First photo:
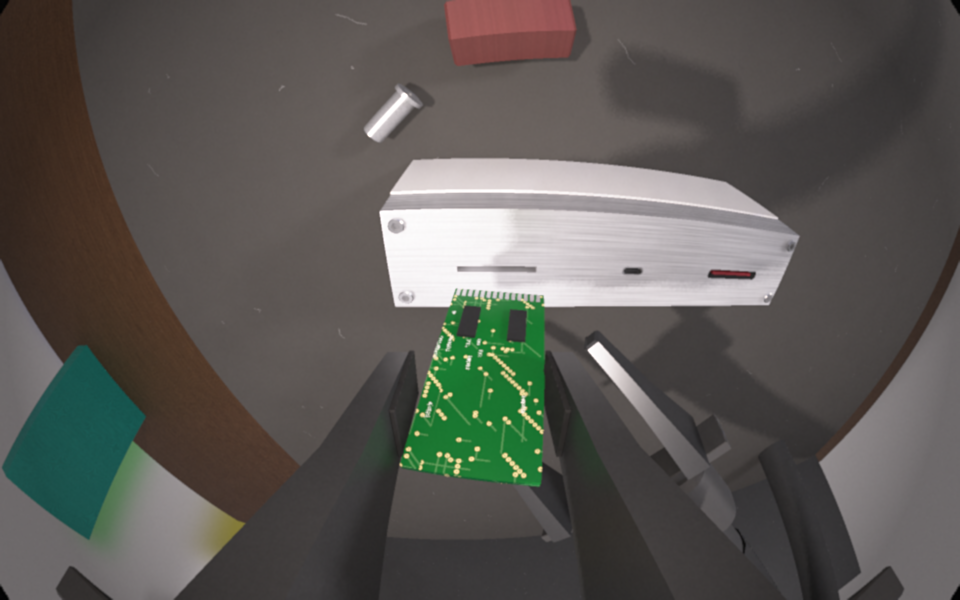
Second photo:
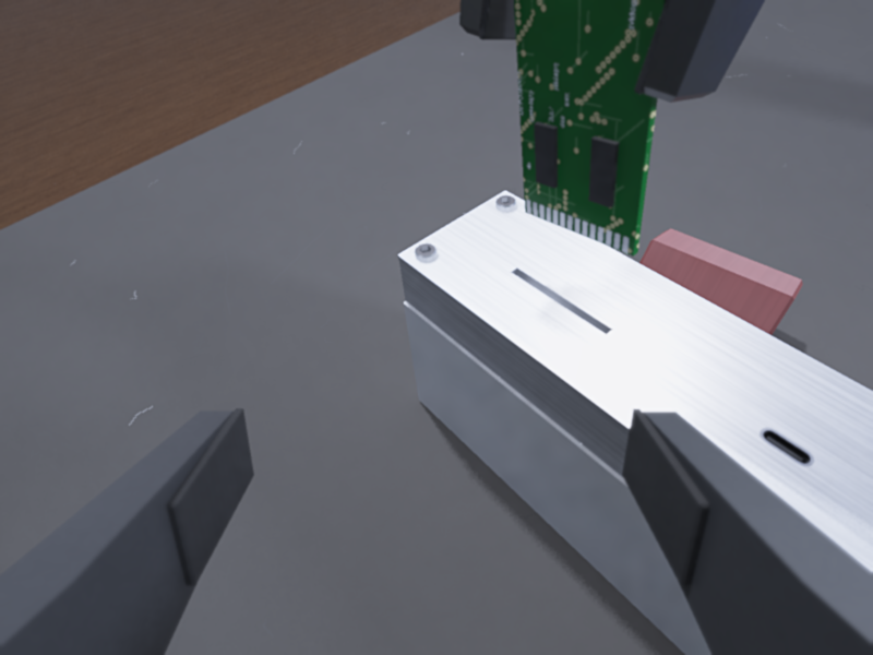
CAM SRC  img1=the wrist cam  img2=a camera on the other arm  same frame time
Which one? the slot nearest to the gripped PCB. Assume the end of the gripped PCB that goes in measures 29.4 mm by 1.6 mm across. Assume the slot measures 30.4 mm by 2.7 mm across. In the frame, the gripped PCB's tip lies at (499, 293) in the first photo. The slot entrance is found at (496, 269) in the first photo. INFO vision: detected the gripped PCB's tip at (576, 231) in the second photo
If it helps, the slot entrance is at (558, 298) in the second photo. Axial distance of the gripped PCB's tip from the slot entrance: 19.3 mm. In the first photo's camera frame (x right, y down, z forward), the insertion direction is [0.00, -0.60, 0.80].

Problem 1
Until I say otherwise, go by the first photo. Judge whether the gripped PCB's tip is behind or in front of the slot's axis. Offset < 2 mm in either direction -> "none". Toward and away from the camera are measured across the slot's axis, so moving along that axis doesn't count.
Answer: In front

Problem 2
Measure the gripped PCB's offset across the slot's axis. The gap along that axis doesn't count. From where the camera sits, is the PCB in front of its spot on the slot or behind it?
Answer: in front

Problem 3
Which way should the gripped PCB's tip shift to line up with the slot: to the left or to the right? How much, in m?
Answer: 0.000 m

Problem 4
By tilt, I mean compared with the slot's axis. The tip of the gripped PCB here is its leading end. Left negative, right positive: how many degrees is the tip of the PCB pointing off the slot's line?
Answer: 8°

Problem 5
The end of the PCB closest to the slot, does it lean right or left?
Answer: It leans right.

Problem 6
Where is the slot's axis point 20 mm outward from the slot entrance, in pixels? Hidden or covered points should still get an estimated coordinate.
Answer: (499, 300)

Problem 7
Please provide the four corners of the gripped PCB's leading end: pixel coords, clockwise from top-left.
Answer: (455, 287), (544, 294), (543, 298), (455, 291)

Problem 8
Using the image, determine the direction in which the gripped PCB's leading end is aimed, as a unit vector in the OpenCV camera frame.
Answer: [0.14, -0.61, 0.78]

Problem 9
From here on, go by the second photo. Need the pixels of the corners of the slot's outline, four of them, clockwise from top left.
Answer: (509, 272), (517, 267), (613, 329), (606, 335)

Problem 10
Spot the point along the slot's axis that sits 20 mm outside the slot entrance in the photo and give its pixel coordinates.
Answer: (569, 234)

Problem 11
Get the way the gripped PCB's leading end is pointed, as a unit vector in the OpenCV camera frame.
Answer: [0.16, 0.71, 0.68]

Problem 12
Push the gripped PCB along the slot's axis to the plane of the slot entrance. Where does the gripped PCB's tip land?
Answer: (565, 293)

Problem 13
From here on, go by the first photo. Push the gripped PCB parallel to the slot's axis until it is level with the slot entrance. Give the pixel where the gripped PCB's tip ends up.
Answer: (497, 263)

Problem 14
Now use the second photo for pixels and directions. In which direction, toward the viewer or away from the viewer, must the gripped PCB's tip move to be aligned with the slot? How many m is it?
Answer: 0.002 m toward

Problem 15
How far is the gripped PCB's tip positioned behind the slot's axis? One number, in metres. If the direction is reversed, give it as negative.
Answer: 0.002
